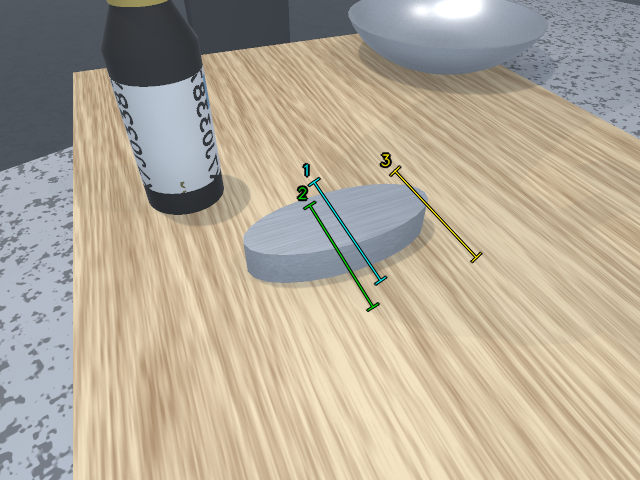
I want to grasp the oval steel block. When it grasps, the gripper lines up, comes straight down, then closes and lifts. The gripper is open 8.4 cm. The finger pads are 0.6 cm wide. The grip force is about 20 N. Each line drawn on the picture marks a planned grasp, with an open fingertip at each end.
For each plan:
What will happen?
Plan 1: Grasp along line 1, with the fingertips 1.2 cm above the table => It's held firmly, and lifts cleanly.
